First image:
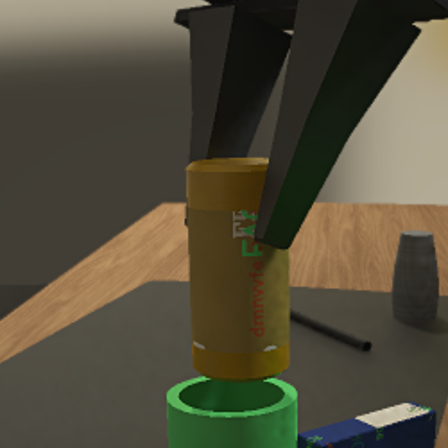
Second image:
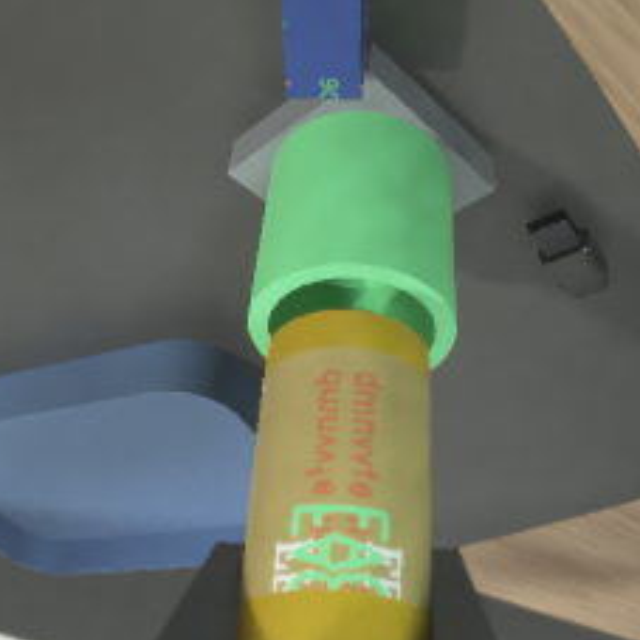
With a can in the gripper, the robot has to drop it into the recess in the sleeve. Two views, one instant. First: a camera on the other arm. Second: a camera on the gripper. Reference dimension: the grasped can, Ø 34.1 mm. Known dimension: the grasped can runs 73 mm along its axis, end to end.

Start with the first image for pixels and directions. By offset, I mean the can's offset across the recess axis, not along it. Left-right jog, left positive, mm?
3 mm

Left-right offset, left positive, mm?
-3 mm

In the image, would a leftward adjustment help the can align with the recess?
Yes

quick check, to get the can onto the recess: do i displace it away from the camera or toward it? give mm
toward the camera, 3 mm

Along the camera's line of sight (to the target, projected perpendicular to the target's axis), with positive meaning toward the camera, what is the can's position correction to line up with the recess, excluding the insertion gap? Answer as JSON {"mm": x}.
{"mm": 3}

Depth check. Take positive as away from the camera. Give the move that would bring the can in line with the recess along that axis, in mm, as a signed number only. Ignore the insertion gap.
-3
